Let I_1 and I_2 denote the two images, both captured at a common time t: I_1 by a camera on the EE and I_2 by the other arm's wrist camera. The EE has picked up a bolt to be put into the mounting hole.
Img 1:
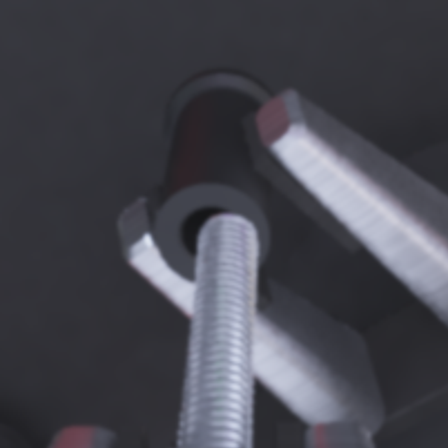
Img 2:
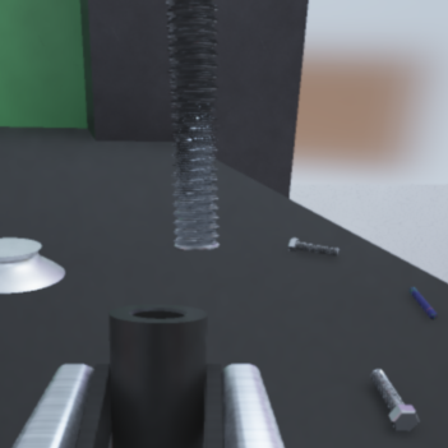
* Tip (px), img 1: (228, 237)
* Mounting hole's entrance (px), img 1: (212, 237)
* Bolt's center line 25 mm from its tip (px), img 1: (217, 407)
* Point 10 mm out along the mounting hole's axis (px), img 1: (206, 286)
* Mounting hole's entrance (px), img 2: (158, 313)
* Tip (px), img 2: (196, 247)
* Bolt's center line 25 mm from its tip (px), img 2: (192, 25)
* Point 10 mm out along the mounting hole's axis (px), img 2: (158, 234)
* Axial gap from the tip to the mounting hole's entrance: 8.3 mm
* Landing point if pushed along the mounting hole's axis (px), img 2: (195, 310)
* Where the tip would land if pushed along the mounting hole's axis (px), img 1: (232, 198)
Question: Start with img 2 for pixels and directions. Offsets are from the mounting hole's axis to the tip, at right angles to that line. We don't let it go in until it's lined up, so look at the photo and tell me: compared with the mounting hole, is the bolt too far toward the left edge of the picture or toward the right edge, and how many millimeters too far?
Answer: Toward the right edge, 4.8 mm
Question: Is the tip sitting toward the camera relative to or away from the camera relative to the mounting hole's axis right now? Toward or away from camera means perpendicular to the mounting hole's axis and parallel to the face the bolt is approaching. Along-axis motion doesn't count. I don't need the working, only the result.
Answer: Away
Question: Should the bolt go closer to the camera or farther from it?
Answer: Closer
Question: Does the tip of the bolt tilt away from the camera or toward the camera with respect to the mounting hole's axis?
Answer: Away
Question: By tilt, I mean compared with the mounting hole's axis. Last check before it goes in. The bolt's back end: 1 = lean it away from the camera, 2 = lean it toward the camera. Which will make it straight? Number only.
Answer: 1
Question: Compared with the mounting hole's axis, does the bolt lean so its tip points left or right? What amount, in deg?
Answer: Right, 3 degrees
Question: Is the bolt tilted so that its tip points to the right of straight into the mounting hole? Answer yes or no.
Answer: yes
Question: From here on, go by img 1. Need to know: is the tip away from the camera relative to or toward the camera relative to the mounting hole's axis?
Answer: Toward
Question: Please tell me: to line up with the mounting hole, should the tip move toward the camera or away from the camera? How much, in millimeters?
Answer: Away, 5.0 mm
